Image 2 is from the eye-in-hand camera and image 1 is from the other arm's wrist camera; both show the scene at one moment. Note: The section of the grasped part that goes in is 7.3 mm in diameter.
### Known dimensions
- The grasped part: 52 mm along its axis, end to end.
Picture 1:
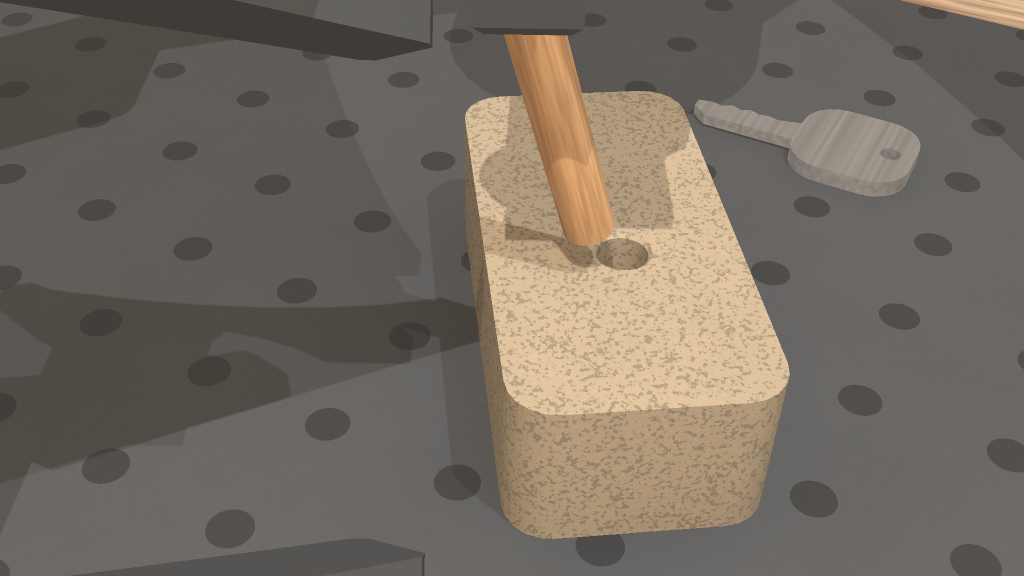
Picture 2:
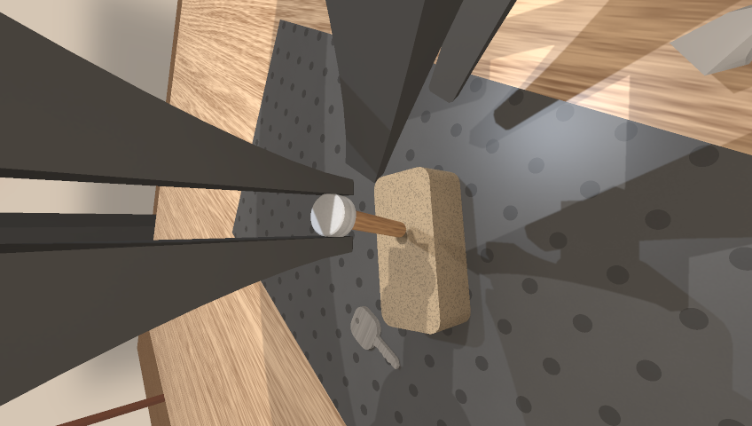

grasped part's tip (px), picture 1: (588, 226)
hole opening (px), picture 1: (622, 251)
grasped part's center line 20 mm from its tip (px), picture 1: (558, 118)
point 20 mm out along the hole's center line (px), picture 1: (634, 135)
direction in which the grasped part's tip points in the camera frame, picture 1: [0.24, 0.66, 0.72]
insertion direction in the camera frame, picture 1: [-0.02, 0.76, 0.64]
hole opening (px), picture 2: (400, 236)
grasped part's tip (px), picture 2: (399, 229)
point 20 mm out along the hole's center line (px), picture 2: (370, 238)
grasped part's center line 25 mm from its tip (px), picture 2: (369, 223)
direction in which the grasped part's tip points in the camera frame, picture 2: [0.53, 0.14, 0.84]
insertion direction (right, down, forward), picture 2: [0.74, 0.02, 0.68]
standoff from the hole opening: 7 mm
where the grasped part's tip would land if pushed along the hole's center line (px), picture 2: (409, 229)
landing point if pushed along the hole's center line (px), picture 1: (585, 267)

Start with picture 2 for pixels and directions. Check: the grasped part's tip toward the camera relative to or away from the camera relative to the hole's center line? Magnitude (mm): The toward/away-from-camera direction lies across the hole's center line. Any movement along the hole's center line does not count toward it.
6 mm toward

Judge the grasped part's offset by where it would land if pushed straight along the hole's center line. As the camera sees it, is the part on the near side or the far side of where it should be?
the near side

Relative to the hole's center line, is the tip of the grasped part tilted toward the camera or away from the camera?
away

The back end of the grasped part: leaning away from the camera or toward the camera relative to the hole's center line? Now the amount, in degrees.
15.4 degrees toward

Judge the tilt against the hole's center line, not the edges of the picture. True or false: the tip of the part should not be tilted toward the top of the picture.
False

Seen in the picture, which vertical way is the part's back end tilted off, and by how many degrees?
Up, 6.1°

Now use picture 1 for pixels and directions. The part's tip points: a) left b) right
b

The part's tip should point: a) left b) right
a

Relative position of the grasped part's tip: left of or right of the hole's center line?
left

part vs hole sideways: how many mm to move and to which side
5 mm, right
